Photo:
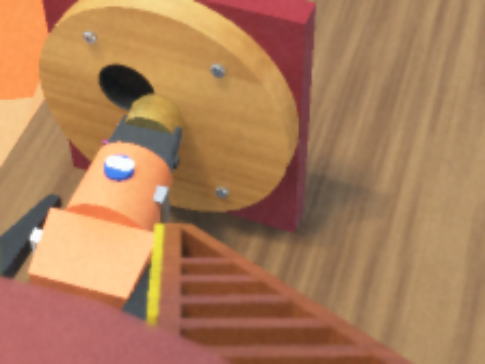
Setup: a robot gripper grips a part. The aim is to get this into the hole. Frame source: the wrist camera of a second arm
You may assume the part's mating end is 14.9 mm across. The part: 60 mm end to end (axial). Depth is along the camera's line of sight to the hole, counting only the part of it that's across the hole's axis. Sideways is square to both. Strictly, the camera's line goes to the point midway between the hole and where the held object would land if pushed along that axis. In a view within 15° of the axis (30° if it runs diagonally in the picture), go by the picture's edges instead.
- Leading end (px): (159, 110)
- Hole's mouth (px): (126, 88)
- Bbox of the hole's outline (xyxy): [100, 65, 153, 111]
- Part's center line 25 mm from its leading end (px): (129, 181)
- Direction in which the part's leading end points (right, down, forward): [0.29, -0.73, 0.62]
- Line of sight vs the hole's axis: 51°

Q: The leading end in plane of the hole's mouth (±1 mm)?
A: Yes
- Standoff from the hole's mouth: 1 mm
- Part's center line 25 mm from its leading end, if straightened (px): (119, 174)

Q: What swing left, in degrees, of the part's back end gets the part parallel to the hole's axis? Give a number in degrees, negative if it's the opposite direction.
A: 7

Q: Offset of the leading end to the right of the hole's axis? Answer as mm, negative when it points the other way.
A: 11

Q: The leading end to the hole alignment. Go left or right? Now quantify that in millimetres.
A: 11 mm left

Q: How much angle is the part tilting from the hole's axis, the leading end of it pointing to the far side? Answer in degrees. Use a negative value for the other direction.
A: -1

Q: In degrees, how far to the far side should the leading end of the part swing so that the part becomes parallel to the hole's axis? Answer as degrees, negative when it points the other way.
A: 1
